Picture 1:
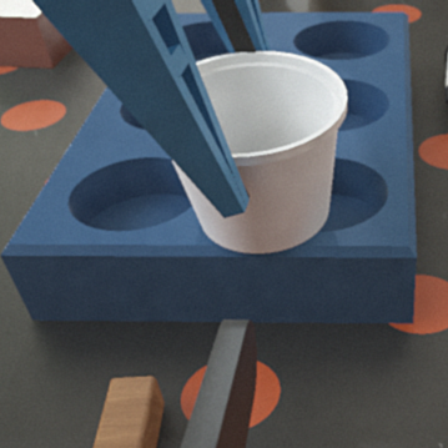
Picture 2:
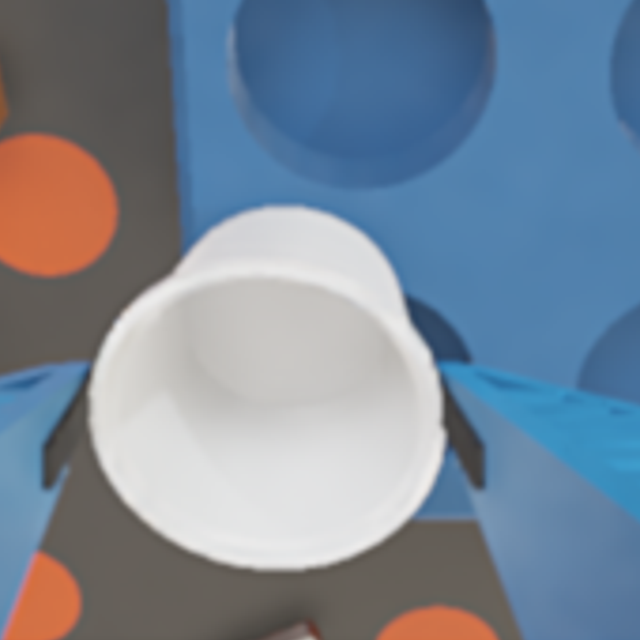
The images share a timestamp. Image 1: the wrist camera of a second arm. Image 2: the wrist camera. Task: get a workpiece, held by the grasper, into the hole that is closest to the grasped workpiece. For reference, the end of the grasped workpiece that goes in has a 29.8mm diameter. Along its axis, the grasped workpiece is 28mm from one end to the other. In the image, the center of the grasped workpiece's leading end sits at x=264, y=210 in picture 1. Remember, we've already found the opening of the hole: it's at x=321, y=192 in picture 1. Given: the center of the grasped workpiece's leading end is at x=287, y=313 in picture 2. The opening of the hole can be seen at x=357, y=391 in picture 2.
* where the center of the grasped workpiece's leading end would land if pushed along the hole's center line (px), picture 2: x=287, y=309

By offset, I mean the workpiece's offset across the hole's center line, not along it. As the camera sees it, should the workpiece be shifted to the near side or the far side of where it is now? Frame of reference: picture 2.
the far side

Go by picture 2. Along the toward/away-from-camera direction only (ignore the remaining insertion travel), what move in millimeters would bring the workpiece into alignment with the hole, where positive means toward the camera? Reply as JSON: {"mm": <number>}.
{"mm": -12.4}

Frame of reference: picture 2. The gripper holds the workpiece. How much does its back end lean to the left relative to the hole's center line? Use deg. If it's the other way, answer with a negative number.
3
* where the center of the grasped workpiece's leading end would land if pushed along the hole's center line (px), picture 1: x=265, y=214
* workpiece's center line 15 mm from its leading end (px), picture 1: x=256, y=154
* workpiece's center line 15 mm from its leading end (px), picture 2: x=276, y=369
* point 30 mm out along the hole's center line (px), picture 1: x=313, y=70
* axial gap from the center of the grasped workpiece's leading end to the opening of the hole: 1.1 mm
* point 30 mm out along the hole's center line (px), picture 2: x=361, y=521

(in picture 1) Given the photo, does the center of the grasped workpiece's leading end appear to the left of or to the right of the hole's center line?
left
